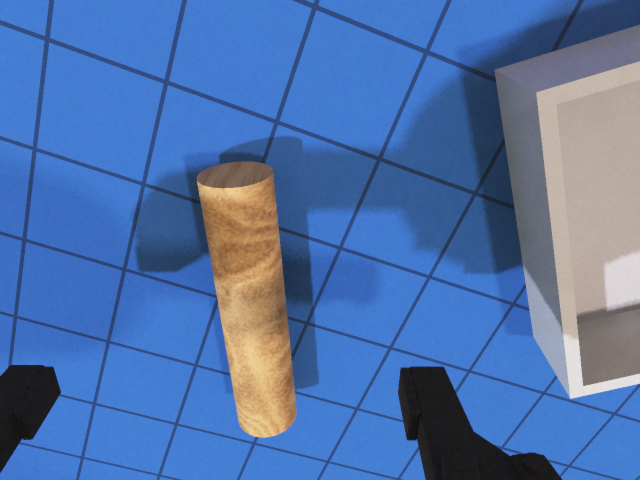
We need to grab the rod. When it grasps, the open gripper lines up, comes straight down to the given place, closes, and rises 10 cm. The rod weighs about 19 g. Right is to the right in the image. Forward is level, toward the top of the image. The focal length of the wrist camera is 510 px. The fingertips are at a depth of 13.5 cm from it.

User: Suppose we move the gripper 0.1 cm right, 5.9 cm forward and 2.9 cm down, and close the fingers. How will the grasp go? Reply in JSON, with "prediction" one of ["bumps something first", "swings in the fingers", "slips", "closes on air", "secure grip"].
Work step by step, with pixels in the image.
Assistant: Open fingertips: (57, 129) and (401, 132)
Their height above the table: 1.1 cm
Way in: clear.
Between the pads: nothing. They close 0.7 cm to the side of it.
Answer: {"prediction": "closes on air"}
